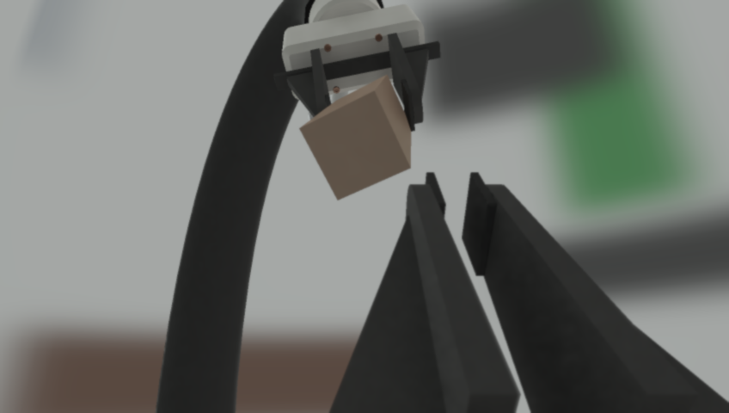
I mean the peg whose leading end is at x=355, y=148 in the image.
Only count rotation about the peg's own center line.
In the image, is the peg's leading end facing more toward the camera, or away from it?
toward

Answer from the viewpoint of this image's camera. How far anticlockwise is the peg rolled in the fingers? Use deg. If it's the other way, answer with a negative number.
16

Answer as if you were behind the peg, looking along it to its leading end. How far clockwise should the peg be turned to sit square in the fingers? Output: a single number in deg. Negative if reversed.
-16

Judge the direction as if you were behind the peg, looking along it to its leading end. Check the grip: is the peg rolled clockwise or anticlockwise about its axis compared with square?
clockwise
